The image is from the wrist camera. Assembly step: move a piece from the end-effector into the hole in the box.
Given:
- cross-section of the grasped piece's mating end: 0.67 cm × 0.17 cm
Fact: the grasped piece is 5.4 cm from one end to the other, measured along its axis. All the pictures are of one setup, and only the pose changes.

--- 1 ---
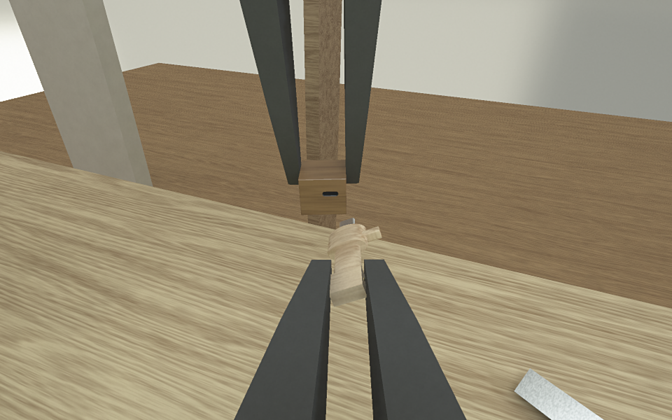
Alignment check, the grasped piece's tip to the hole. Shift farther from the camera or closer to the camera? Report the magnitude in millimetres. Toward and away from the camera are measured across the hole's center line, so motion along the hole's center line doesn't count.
3.6 mm closer
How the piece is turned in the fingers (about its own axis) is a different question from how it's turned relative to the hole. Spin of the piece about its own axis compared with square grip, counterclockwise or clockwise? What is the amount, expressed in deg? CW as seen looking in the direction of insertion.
19 deg counterclockwise
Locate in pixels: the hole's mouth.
(330, 193)

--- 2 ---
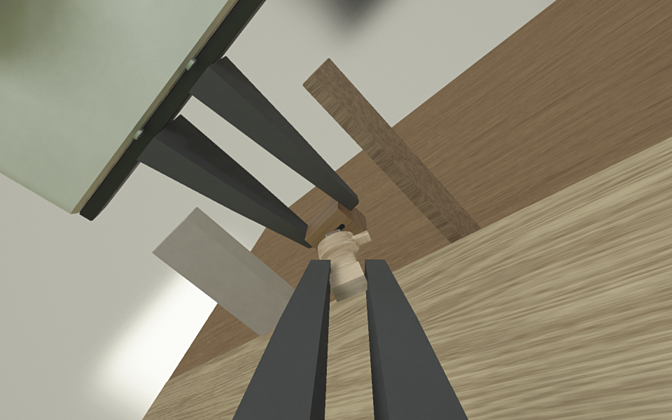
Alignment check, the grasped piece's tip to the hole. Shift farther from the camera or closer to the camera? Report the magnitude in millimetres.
1.6 mm farther
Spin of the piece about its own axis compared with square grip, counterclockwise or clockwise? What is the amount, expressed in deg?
21 deg counterclockwise
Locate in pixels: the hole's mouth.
(338, 230)

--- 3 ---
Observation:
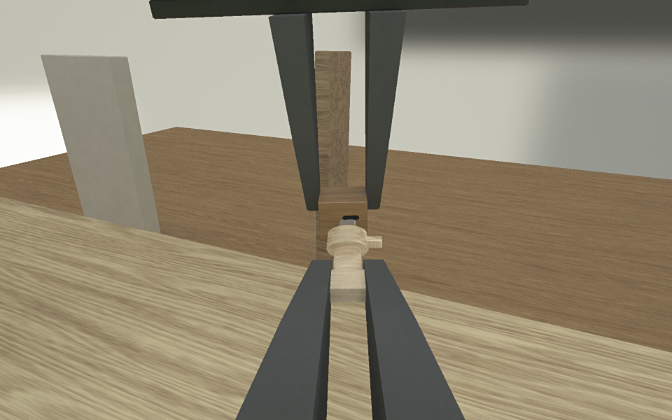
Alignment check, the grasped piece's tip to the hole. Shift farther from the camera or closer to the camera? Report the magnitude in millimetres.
1.7 mm farther
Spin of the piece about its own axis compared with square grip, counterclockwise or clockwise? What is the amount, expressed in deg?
0 deg
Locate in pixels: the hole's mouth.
(350, 218)

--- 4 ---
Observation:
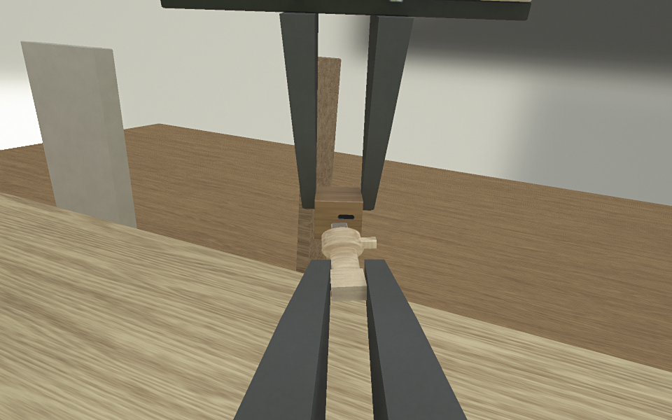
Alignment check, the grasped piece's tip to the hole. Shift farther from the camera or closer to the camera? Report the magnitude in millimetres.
0.9 mm farther
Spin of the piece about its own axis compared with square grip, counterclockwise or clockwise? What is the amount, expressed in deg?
0 deg
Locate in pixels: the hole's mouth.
(346, 217)

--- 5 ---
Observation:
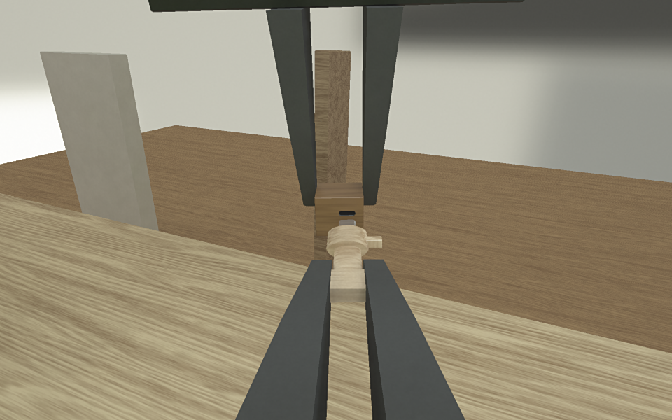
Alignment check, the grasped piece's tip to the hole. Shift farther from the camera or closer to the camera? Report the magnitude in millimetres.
0.0 mm
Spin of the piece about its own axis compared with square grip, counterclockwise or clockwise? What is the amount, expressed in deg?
0 deg
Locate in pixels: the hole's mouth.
(347, 213)
